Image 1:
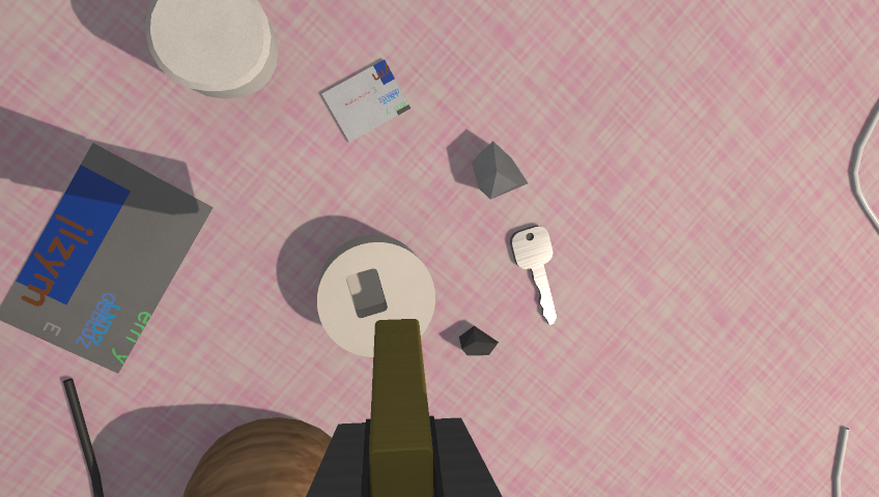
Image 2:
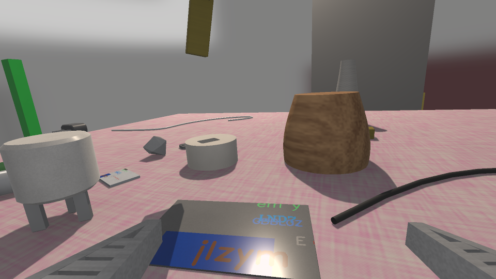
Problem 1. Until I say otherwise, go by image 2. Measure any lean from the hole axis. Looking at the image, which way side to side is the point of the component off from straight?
Left
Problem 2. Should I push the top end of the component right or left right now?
Left
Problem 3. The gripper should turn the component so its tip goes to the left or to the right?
So the tip goes to the right.
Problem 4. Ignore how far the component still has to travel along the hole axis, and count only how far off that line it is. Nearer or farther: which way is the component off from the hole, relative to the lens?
Farther
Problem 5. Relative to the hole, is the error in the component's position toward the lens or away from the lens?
Away from the lens
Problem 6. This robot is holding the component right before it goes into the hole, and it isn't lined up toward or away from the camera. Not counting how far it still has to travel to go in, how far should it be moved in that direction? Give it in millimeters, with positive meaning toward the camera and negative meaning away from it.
+4.1 mm
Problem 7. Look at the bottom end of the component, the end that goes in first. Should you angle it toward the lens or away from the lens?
toward
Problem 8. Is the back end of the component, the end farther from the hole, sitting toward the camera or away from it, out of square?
Toward the camera
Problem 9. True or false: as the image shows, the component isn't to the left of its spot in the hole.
False
